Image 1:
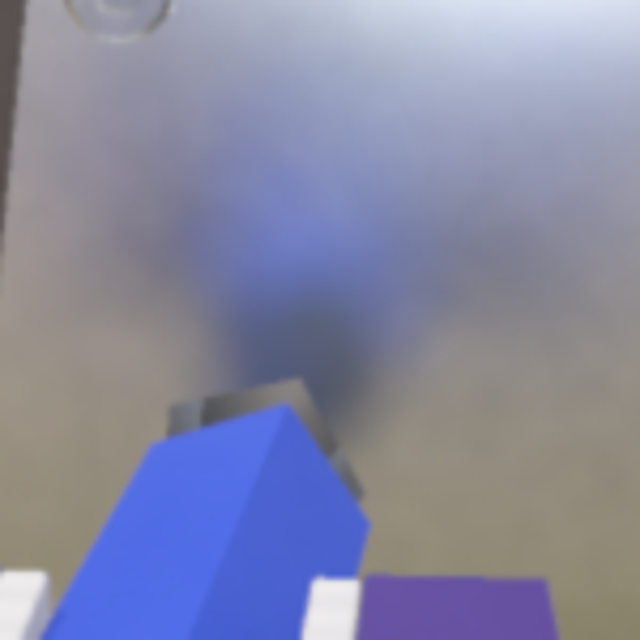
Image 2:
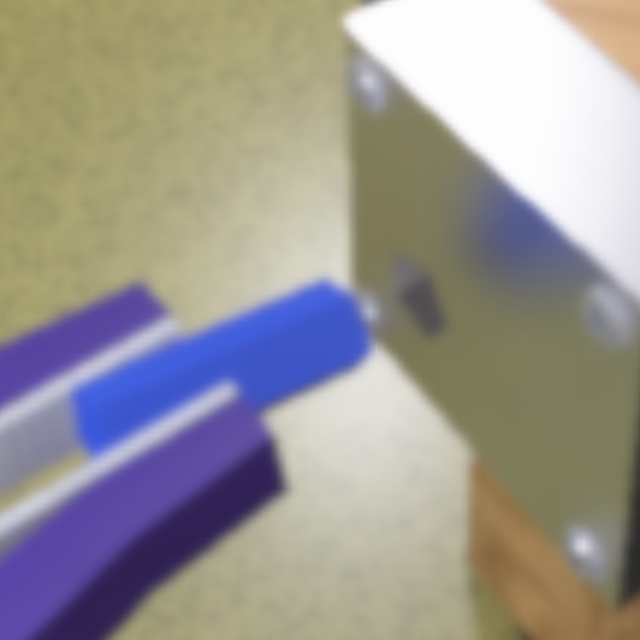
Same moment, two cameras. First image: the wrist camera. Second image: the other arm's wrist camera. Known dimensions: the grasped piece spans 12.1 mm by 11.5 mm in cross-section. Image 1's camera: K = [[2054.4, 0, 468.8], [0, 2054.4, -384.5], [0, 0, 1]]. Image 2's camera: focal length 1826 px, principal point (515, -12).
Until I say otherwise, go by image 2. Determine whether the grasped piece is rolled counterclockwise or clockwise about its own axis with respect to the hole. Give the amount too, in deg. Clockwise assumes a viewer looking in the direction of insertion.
Counterclockwise, 5°
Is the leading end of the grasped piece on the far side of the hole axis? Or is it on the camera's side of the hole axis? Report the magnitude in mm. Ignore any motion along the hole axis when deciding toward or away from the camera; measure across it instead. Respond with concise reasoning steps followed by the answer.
Image 2: leading end at (347, 323), hole at (418, 296)
Image 1: leading end at (249, 519), hole at (253, 481)
Let g be the gap along the axis, d the offset away from image 2's camera, and s the offset downward in image 2
s ≈ -0.9 mm
In image 2 it looks 9.0 mm out along the axis: 0.92 g + 0.39 d = 9.0
In image 1 it looks 1.8 mm out along the axis: 0.4 g + 0.82 d + 0.4 s = 1.8
Solving: g = 10.9 mm, d = -2.7 mm
So: Camera's side, 2.7 mm
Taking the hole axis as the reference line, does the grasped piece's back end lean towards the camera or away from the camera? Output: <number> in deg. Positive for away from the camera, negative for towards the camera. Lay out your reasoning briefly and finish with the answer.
If it were straight, the grasped piece would be seen about 69° from end-on
It's seen about 69° from end-on
Its back end leans 69 - 69 = 0°
So: 0
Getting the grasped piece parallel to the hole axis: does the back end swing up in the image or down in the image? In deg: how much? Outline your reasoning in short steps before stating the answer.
Leading end at (347, 323)
30 mm back along its center line: (117, 427)
If it were straight, that would be at (121, 436)
The difference has a component of 10.4 px up in the image
At about 8.96 px/mm, that's 10.4 / 8.96 = 1.2 mm
Its back end leans asin(1.2 / 30) = 2° that way, so its leading end points down in the image
So: Down, 2°
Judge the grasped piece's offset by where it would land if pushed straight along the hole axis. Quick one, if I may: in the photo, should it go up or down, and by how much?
Down, 0.9 mm
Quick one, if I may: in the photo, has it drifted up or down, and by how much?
Up, 0.9 mm
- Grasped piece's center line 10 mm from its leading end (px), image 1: (213, 605)
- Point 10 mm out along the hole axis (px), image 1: (227, 560)
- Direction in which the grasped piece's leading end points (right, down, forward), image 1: [0.06, 0.03, 1.00]
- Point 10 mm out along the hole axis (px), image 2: (350, 330)
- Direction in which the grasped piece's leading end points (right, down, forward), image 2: [0.82, -0.30, 0.49]
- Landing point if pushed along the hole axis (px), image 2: (422, 285)
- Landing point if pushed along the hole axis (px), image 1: (275, 436)
